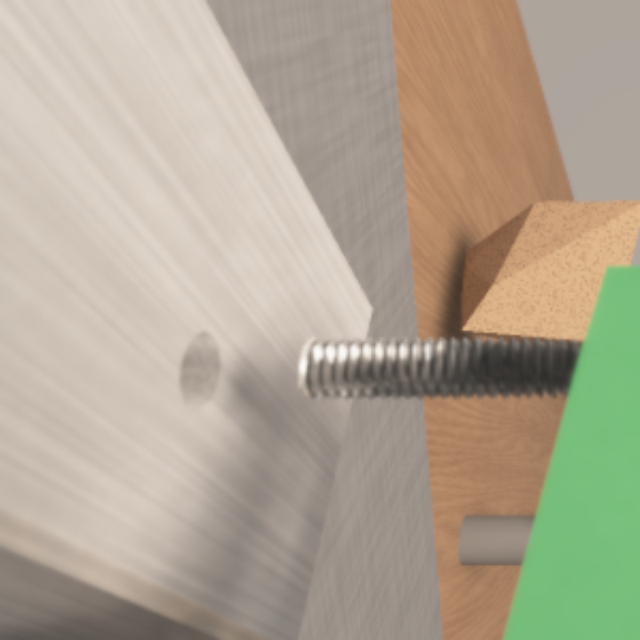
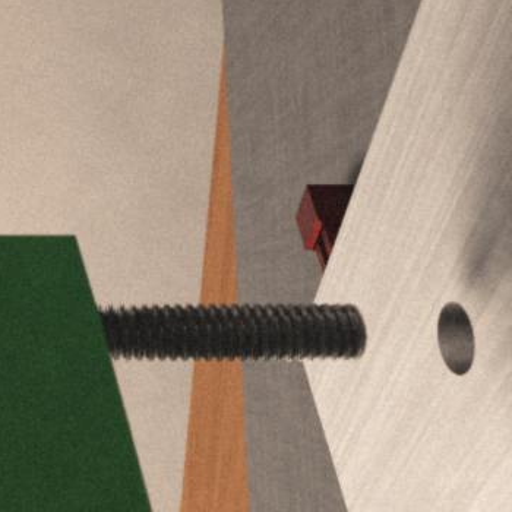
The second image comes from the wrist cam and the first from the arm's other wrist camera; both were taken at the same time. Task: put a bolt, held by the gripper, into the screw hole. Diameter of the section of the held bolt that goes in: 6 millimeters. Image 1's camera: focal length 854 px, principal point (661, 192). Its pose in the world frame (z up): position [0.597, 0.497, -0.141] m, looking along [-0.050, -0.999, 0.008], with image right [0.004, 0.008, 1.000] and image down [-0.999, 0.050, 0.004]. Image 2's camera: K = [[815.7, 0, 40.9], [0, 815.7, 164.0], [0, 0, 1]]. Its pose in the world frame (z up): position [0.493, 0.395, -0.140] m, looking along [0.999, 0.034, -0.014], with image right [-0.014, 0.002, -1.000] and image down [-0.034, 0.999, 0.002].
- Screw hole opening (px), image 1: (200, 371)
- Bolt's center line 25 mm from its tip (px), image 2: (112, 332)

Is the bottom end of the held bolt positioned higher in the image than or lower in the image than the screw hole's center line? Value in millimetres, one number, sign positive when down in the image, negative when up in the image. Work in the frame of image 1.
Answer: -0.3

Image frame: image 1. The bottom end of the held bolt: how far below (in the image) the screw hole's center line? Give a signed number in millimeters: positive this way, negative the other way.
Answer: -0.3
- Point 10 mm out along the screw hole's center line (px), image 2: (358, 338)
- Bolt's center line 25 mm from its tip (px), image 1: (567, 368)
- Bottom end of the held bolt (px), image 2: (356, 332)
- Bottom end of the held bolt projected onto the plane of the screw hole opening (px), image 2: (454, 331)

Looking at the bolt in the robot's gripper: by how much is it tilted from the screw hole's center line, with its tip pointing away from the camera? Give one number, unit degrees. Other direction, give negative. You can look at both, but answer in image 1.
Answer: -0.1

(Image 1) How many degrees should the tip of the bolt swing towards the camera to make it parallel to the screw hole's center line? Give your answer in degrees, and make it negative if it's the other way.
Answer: -0.1
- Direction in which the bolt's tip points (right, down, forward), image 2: [1.00, 0.00, 0.01]
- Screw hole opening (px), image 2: (455, 338)
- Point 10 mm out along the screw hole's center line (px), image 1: (305, 371)
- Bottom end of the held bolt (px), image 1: (309, 368)

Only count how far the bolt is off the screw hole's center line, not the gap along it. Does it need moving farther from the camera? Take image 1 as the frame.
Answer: No.

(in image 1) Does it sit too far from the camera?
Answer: Yes.
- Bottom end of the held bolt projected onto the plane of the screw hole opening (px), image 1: (204, 368)
